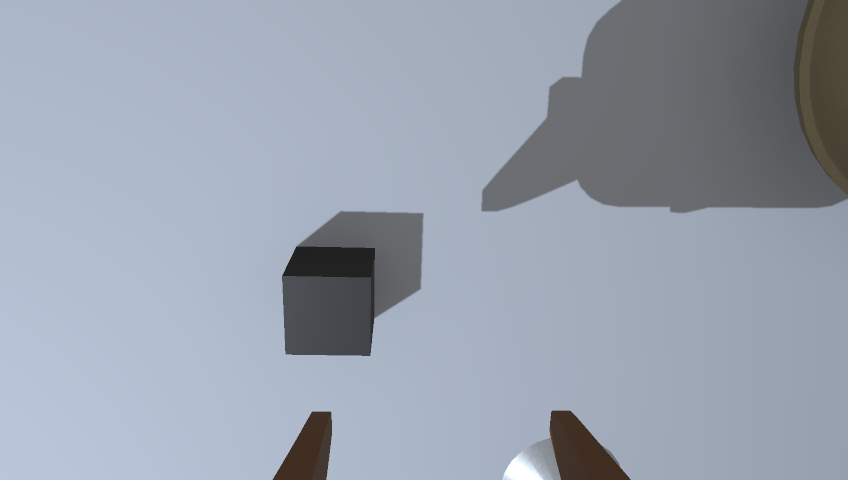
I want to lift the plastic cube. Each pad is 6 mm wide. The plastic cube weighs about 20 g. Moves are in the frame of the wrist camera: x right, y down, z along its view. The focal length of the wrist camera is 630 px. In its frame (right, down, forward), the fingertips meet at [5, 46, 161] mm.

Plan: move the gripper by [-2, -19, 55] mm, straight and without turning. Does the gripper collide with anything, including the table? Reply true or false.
true
